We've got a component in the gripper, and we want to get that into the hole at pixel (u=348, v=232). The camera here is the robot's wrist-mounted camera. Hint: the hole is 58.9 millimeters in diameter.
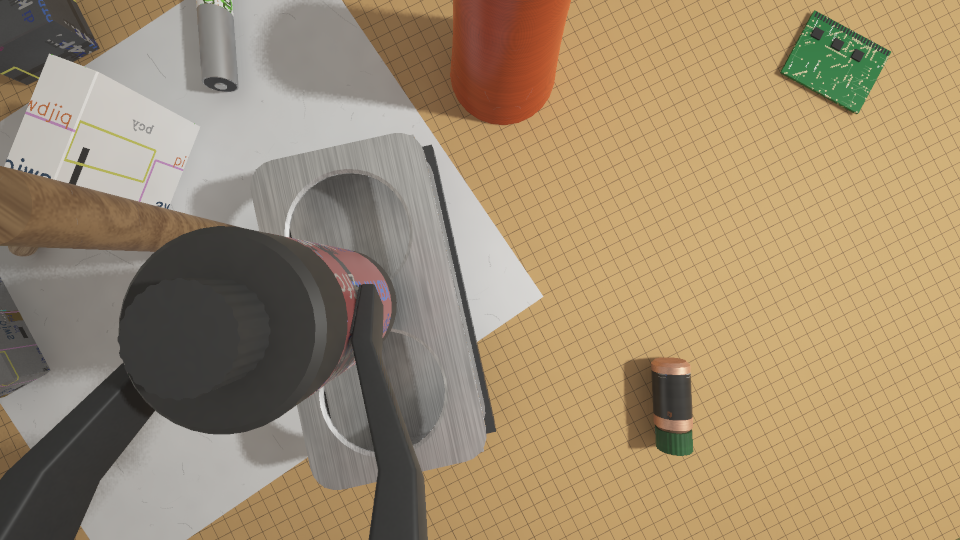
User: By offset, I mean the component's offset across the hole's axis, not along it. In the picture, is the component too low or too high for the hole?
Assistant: It's too low in the picture.
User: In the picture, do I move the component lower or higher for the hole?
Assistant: Move it higher in the picture.
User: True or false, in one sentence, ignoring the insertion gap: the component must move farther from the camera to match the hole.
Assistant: True, it must move farther from the camera.
